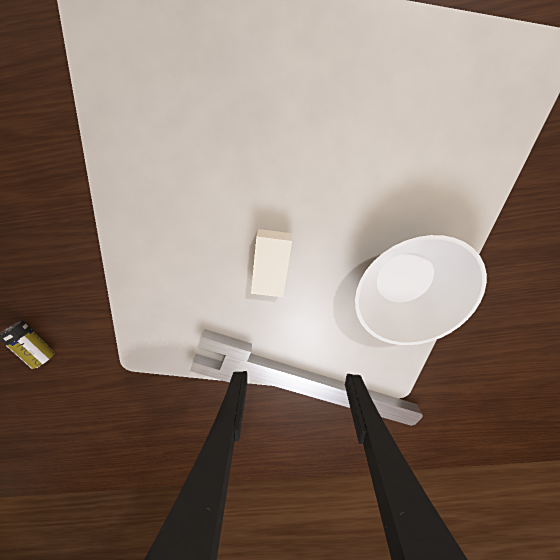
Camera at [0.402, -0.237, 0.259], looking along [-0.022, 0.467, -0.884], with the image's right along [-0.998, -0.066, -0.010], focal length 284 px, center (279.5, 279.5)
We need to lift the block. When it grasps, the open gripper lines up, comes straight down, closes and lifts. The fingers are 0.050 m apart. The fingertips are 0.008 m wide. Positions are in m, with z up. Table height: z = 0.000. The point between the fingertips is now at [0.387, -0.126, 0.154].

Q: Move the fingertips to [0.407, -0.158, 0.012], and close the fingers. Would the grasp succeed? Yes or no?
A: No

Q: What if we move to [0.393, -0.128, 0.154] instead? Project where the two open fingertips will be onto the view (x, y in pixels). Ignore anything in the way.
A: [237, 372] and [335, 374]

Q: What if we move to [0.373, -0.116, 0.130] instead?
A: [275, 359] and [358, 361]

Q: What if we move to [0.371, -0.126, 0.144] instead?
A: [279, 365] and [371, 367]

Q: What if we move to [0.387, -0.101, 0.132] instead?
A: [251, 379] and [332, 380]

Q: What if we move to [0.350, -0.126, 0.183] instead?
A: [328, 433] and [446, 436]

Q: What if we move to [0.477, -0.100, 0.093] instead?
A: [134, 331] and [202, 333]

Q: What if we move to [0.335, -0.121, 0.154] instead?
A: [347, 388] and [443, 390]

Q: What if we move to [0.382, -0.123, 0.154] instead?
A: [257, 381] and [354, 383]
